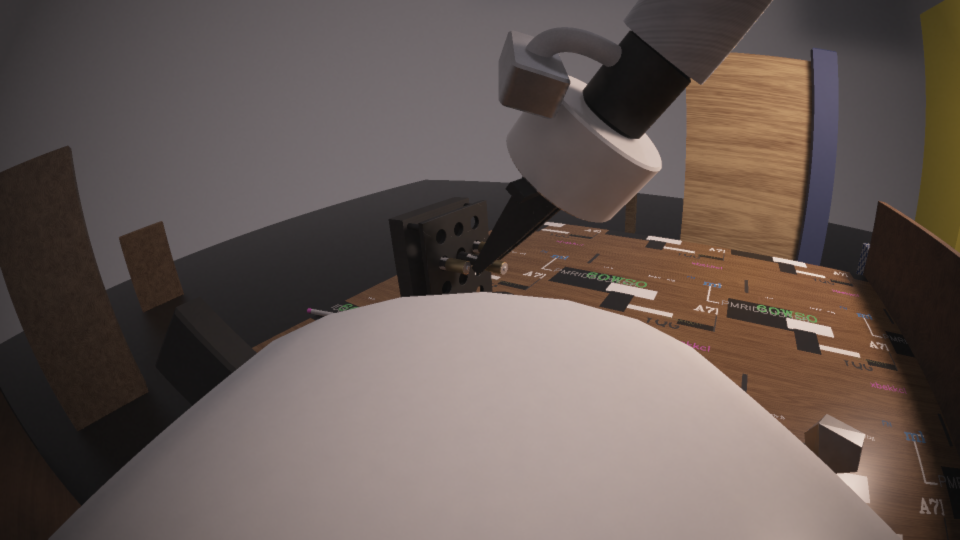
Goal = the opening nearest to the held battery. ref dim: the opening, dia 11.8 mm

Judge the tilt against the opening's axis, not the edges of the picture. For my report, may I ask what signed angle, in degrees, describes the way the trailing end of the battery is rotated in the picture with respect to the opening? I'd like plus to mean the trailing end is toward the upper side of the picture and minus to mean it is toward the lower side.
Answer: -3°

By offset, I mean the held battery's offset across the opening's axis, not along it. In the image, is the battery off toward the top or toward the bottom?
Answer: Bottom

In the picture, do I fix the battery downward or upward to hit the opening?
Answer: Fix it upward in the picture.
